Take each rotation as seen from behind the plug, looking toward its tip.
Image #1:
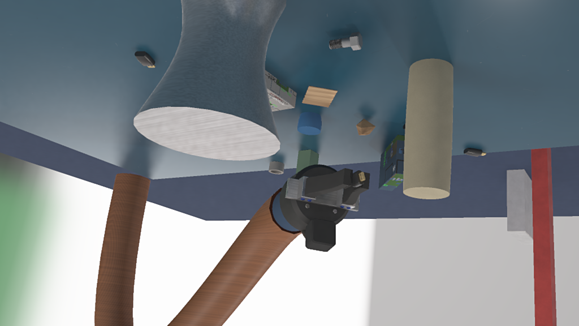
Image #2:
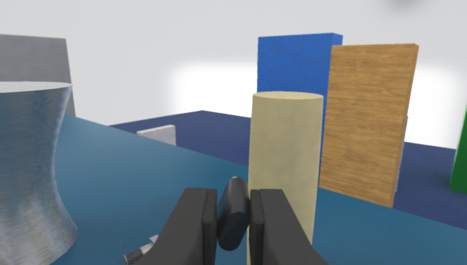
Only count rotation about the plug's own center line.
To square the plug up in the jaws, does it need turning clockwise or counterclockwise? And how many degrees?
Counterclockwise, 21°
